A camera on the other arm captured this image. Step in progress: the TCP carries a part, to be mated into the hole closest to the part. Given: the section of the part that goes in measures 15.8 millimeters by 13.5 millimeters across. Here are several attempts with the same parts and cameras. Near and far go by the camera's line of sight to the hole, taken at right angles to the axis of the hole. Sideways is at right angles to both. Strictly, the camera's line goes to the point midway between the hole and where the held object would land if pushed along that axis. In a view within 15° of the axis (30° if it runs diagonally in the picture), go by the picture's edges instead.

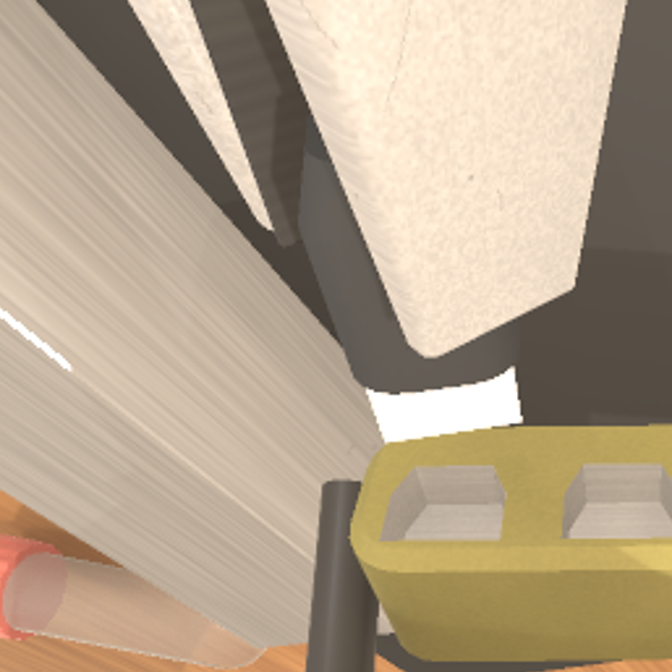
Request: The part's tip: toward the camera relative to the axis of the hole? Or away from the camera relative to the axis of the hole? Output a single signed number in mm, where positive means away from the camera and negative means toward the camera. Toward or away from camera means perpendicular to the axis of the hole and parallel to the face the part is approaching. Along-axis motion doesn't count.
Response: +0.2

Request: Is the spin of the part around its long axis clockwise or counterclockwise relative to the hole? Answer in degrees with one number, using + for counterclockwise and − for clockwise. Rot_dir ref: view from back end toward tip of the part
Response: +13

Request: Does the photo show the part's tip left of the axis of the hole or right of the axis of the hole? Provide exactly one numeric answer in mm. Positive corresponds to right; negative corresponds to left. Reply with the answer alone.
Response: +4.1

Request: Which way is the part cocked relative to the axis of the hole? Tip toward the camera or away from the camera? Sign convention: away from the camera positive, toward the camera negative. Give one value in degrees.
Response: -1
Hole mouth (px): [447, 501]

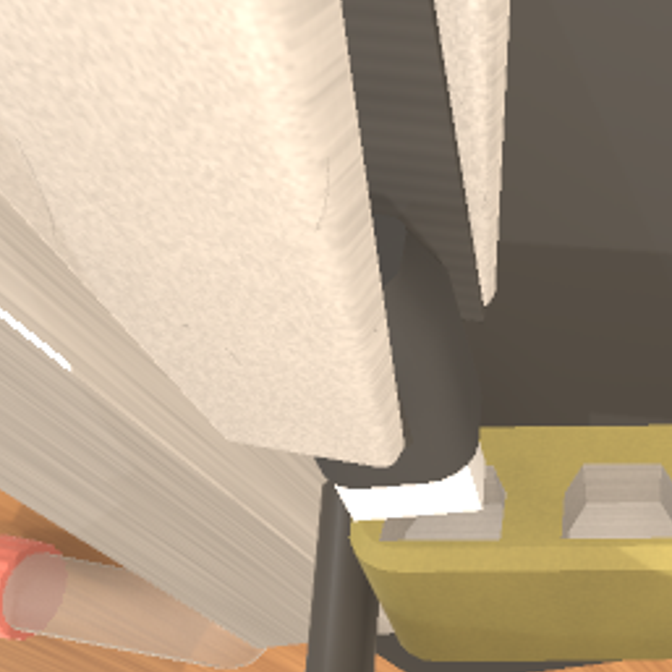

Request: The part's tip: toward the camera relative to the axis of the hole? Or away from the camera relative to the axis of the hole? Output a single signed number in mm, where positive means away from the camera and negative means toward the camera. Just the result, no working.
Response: -2.4

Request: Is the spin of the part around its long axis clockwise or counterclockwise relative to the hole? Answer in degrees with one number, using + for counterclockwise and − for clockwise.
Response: +4

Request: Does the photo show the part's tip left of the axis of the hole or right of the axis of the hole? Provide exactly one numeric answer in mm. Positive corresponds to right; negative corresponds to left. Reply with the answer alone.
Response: -1.9

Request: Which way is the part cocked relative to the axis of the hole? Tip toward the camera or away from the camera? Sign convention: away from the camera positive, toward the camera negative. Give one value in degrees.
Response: 0
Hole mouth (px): [447, 501]

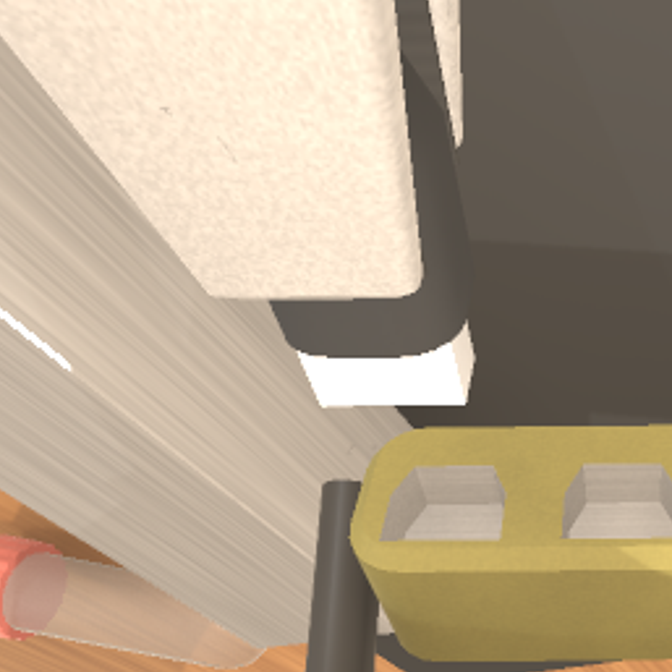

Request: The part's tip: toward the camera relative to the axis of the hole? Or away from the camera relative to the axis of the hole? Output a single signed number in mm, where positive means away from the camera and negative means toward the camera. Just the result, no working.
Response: 0.0

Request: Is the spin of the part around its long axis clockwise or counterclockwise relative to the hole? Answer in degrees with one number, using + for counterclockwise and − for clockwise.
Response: 0

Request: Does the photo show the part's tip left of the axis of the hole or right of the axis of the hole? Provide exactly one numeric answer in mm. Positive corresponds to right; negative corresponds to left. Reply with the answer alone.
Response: 0.0

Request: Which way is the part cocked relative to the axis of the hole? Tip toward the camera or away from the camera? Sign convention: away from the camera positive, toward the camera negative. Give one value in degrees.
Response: 0
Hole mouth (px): [447, 501]

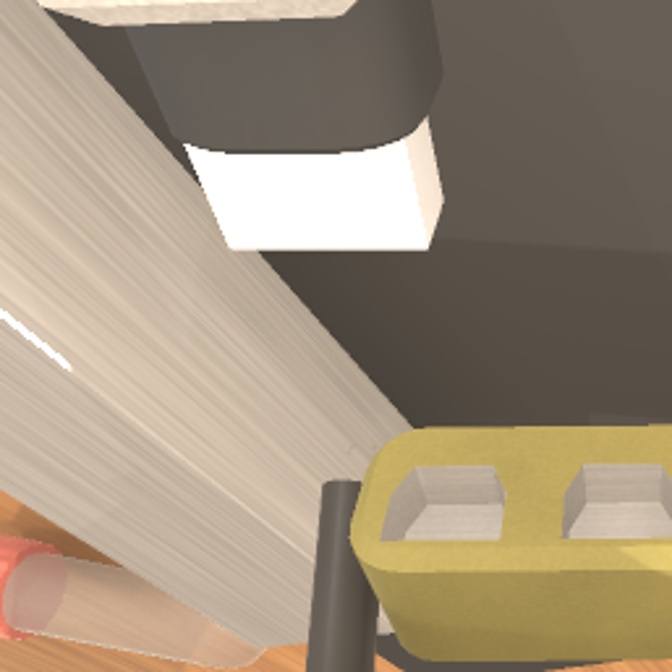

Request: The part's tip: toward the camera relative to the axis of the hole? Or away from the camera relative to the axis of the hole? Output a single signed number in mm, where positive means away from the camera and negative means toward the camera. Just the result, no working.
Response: -7.5

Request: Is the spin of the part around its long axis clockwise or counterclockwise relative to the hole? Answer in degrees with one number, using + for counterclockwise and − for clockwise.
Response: 0

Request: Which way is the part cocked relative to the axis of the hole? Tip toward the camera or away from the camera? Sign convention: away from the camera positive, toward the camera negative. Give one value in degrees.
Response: -2
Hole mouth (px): [447, 501]
